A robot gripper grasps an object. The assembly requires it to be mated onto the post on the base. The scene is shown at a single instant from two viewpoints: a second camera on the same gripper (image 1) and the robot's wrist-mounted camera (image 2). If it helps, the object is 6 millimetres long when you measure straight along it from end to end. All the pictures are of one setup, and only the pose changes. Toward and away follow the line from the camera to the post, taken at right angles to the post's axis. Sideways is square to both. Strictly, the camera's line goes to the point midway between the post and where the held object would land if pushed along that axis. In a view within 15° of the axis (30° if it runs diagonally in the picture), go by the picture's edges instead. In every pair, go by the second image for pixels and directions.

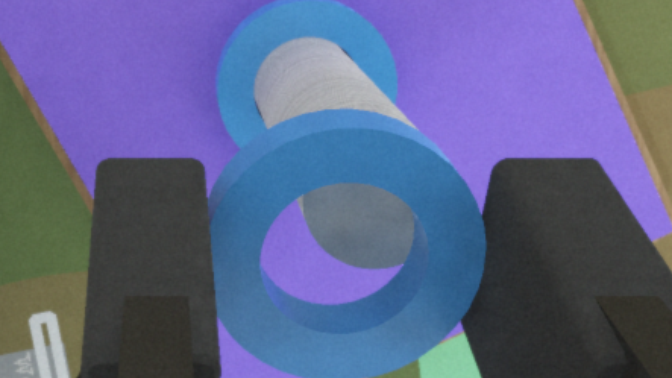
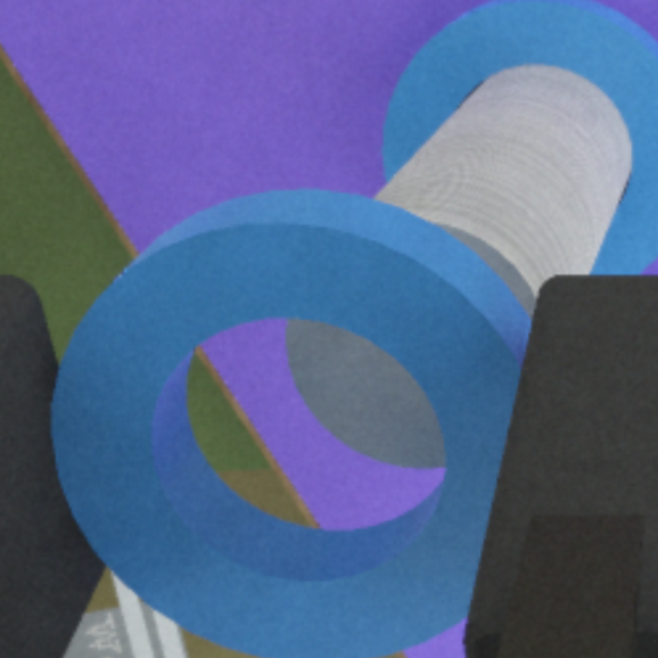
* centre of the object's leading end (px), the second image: x=325, y=407
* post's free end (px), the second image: x=417, y=346
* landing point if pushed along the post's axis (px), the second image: x=337, y=390

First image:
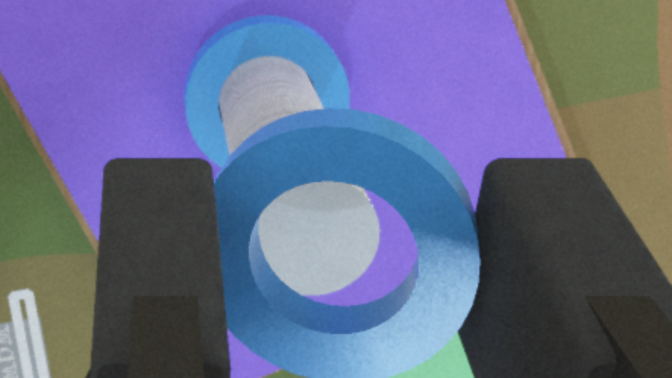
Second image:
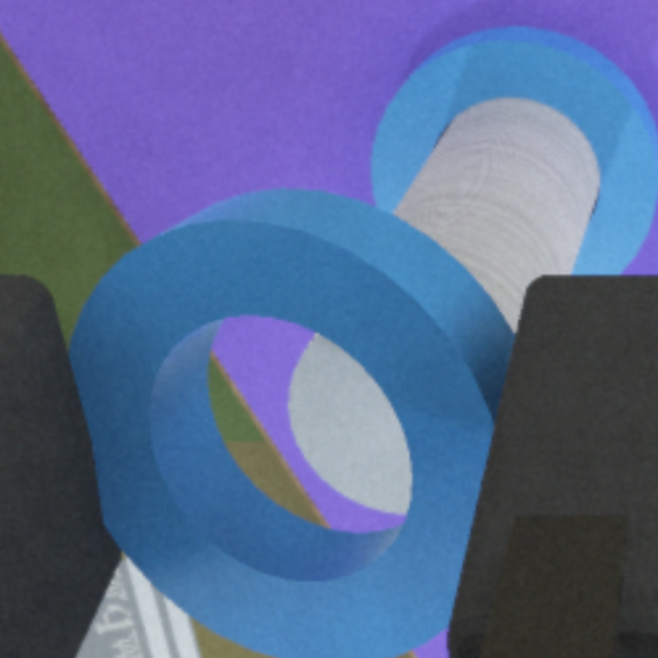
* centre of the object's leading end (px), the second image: x=331, y=408
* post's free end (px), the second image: x=403, y=412
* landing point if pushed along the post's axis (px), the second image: x=389, y=304

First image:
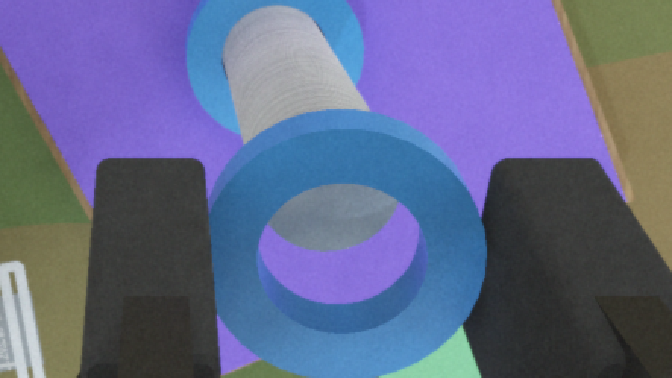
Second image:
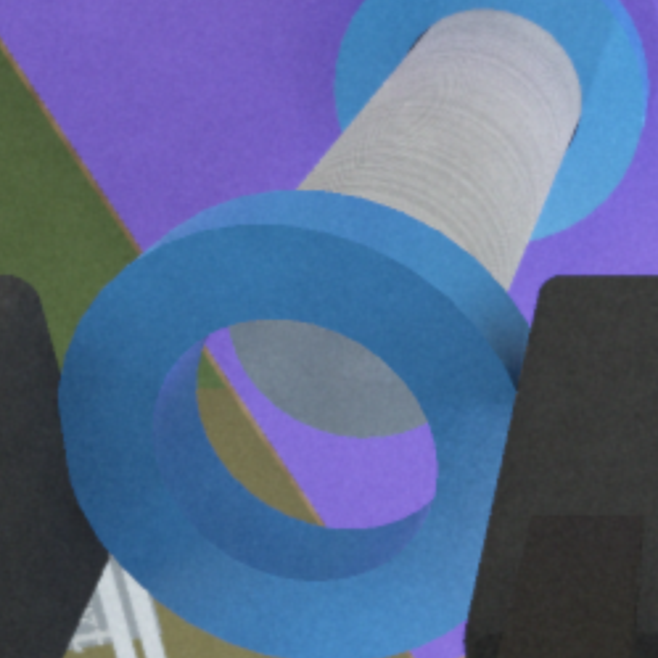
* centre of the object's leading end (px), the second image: x=330, y=407
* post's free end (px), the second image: x=355, y=323
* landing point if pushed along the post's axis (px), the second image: x=356, y=361

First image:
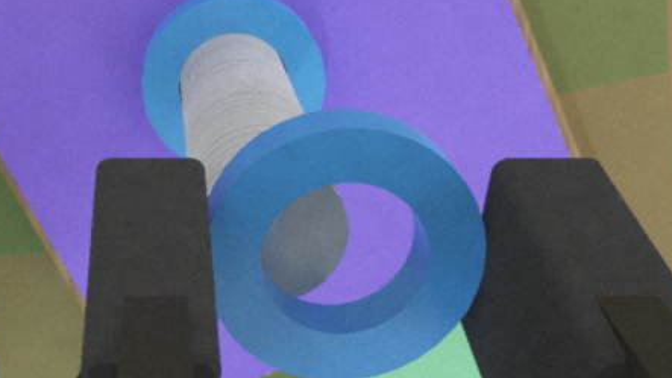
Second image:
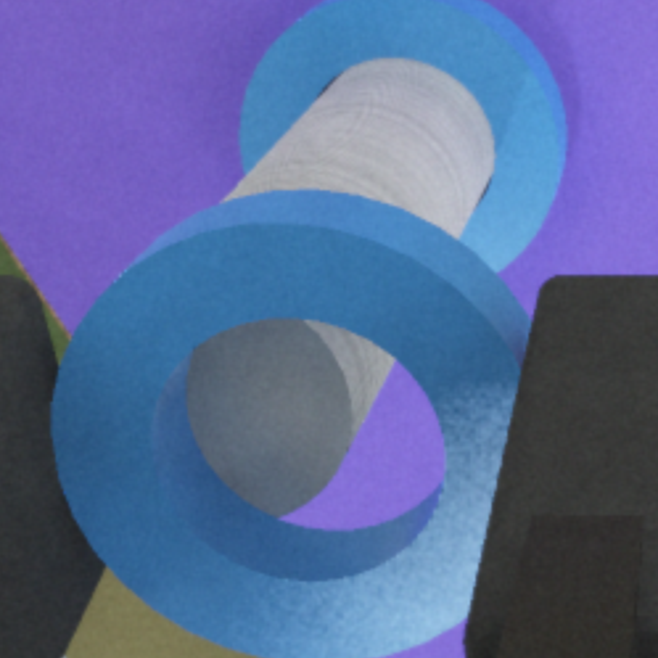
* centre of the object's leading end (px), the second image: x=325, y=407
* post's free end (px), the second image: x=218, y=407
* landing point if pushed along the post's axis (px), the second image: x=325, y=406

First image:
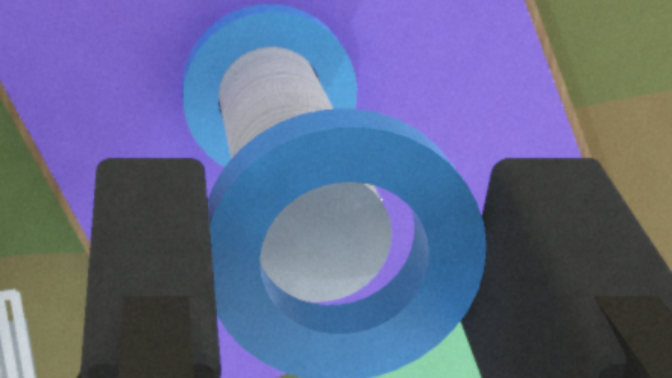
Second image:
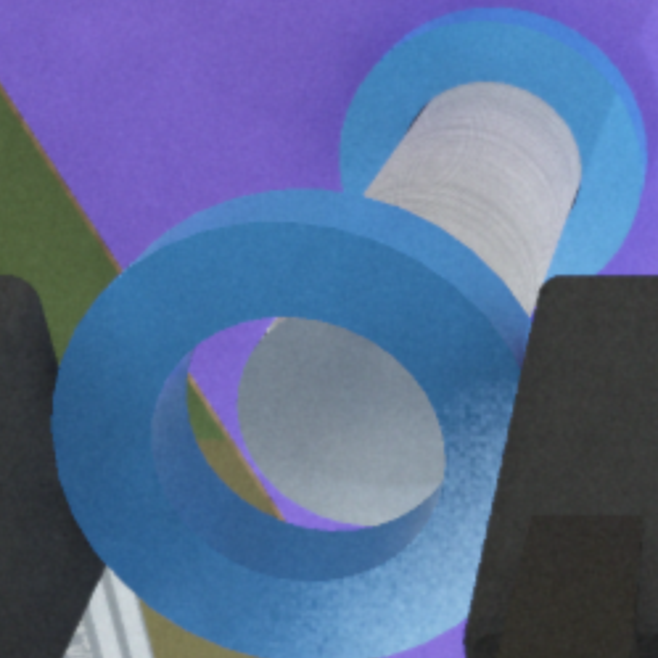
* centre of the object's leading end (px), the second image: x=325, y=407
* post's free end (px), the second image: x=361, y=415
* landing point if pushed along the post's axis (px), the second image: x=355, y=355
